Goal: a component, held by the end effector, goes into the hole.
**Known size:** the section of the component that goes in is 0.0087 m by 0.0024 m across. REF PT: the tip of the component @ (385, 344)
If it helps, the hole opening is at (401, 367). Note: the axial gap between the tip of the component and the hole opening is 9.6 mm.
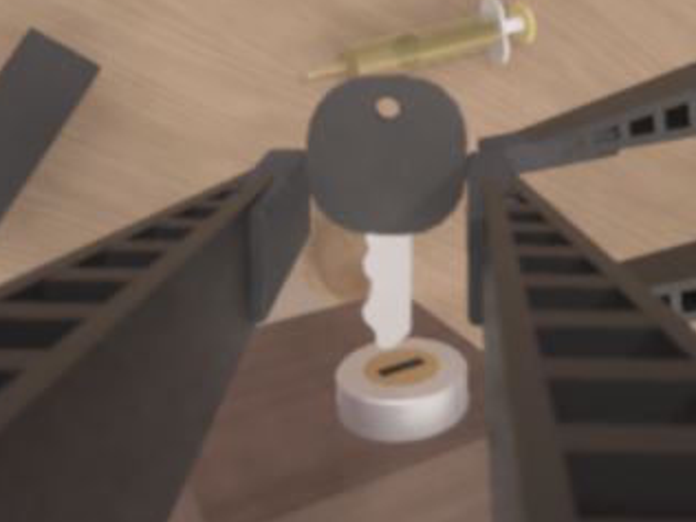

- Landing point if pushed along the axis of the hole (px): (387, 395)
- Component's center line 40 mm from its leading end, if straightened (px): (374, 122)

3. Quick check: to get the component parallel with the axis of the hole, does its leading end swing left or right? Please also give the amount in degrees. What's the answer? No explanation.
Right, 3.2°

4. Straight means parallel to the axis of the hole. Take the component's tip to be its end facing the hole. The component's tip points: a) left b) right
a

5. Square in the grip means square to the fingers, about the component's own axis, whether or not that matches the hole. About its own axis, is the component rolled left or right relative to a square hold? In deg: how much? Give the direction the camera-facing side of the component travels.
0.0°

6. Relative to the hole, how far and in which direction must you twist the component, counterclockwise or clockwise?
Twist it 30.9° counterclockwise.

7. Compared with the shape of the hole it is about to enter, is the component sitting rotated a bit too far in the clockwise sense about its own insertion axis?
Yes

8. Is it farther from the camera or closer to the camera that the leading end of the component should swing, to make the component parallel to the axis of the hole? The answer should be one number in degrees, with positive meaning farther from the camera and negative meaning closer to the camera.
-1.5

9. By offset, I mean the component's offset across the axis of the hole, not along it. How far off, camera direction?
10 mm too close to the camera.

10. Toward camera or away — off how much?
10 mm toward the camera.
